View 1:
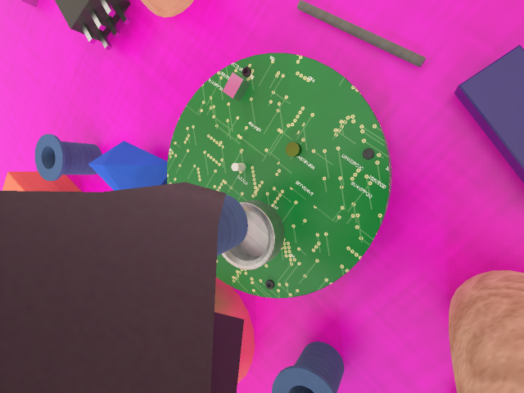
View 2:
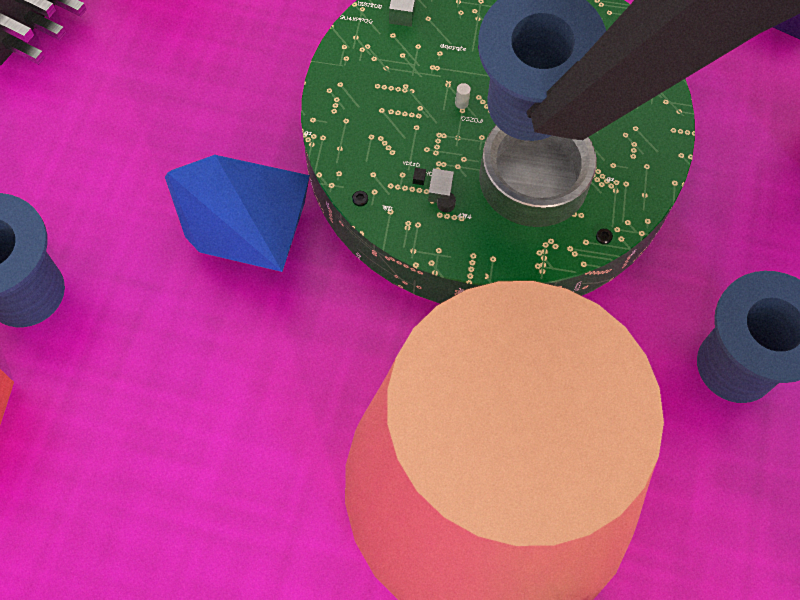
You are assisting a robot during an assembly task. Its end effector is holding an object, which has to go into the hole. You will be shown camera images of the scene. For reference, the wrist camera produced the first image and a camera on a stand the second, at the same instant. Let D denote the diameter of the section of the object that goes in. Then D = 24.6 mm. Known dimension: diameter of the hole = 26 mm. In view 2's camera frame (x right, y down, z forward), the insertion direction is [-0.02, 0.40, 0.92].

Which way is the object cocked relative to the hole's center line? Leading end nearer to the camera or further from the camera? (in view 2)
further

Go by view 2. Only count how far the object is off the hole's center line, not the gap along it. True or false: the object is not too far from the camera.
False

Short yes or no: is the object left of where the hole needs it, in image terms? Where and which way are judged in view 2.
Yes
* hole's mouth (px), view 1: (243,236)
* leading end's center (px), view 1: (225,221)
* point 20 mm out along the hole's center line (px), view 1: (220,245)
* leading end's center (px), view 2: (529,102)
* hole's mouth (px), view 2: (539,156)
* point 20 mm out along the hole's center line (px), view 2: (550,118)
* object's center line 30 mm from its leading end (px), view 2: (541,47)
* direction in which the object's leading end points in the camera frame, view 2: [0.03, 0.28, 0.96]
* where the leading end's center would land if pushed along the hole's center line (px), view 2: (522,132)
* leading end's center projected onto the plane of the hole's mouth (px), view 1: (242,216)

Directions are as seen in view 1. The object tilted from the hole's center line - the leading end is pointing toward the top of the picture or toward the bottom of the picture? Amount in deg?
up, 3°
